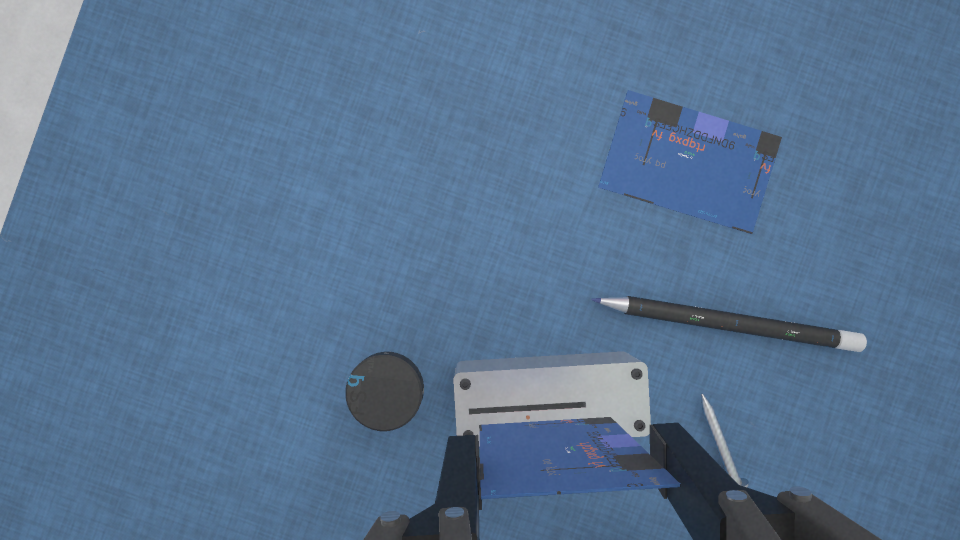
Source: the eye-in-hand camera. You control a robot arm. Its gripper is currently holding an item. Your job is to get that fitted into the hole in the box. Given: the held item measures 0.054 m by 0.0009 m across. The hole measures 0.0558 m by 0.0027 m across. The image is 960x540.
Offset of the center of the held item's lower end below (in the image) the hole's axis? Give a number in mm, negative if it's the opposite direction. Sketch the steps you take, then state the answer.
Tip at (544, 421), hole at (527, 408)
Gap along the axis ≈ 40.5 mm
Pushed straight in, it lands at (535, 400)
Its miss has a component of 8.0 px up in the image
Scale that way ≈ 2.1 px/mm
Offset = 8.0 / 2.1 = 3.8 mm
So: -3.8

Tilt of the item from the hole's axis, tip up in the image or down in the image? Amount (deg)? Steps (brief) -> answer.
Tip at (544, 421)
50 mm back along its center line: (562, 455)
If it were straight, that would be at (561, 460)
The difference has a component of 5.4 px up in the image
At about 3.04 px/mm, that's 5.4 / 3.04 = 1.8 mm
Its back end leans asin(1.8 / 50) = 2° that way, so its tip points down in the image
So: 2° down
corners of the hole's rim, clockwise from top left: (468, 408), (585, 401), (586, 407), (468, 414)
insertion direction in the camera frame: [-0.01, -0.01, 1.00]
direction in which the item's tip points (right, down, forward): [-0.01, 0.03, 1.00]
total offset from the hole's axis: 5.4 mm
